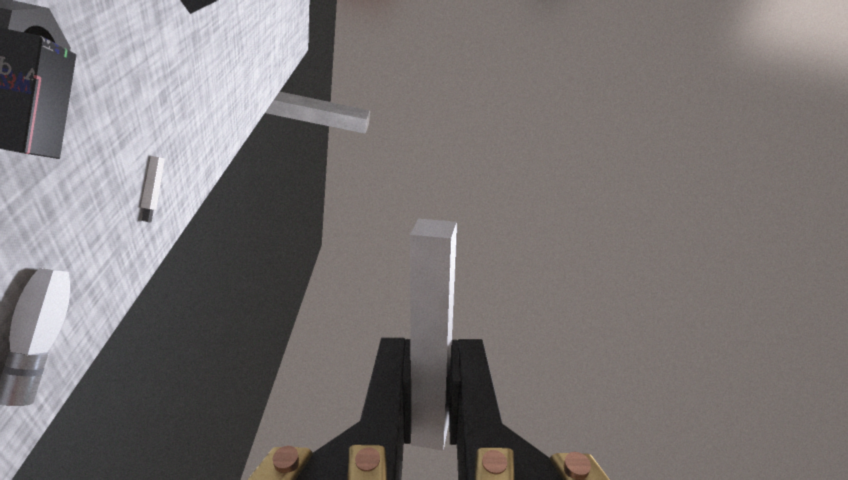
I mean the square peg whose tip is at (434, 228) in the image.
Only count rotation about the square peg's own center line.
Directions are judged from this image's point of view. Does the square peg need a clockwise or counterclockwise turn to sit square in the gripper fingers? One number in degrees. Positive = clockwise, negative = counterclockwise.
-10

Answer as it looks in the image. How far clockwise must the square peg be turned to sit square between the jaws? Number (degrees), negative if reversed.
-10

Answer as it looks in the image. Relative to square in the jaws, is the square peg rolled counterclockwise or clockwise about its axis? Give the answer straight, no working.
clockwise

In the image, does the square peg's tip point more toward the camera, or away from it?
toward

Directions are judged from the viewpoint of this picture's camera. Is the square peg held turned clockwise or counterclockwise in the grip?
clockwise
